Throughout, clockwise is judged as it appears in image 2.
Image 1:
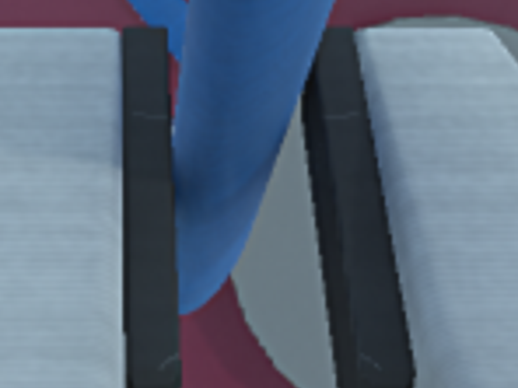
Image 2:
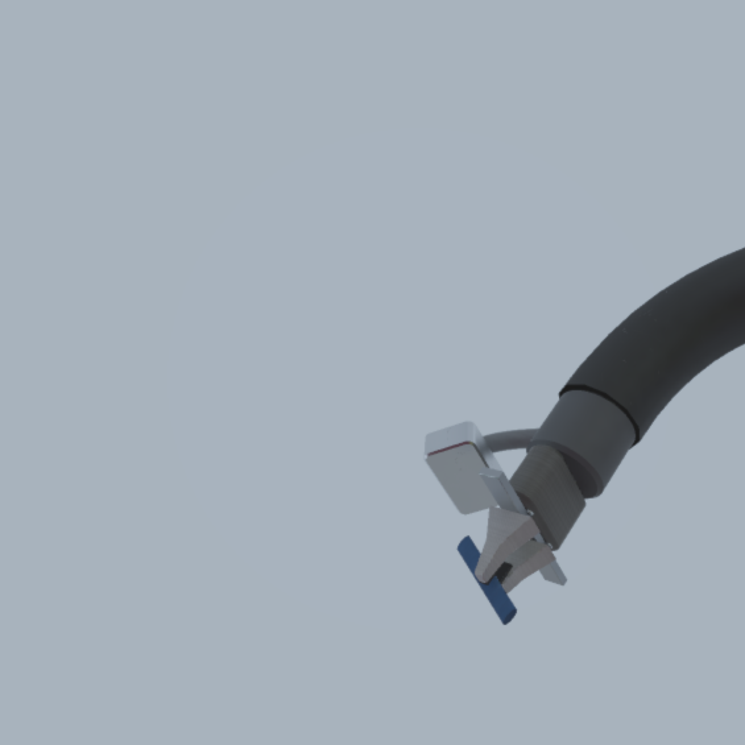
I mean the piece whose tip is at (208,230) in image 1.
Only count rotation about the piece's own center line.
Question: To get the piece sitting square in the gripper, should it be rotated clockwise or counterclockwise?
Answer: Clockwise
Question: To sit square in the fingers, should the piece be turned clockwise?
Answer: Yes
